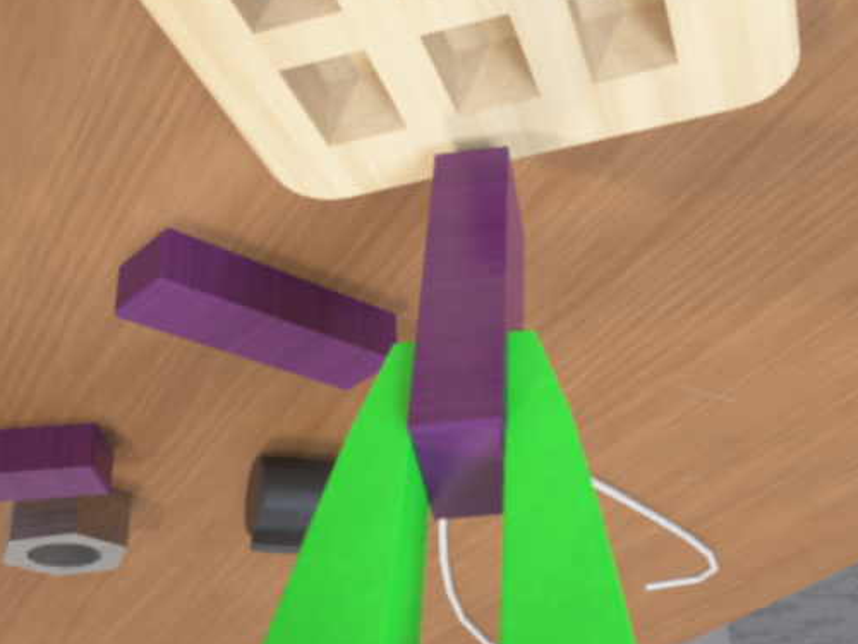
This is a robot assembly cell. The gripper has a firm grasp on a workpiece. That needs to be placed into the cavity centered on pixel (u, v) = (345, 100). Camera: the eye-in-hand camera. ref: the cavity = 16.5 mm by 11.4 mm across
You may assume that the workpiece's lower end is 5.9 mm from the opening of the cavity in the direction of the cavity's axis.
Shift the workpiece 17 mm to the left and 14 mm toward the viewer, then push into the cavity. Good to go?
No. Tilt the workpiece's rear end 6 degrees to the right and 18 degrees away from the viewer, pivoting on its tip. Turn it 7 degrees anticlockwise, as seen from its rear end. Then make that move, and push it straight in.
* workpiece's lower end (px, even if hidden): (480, 192)
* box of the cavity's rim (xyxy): [277, 49, 408, 147]
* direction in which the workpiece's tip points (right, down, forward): [0.00, -0.63, 0.77]
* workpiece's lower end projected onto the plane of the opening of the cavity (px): (477, 158)
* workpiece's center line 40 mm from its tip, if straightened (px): (505, 466)
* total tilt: 19 degrees
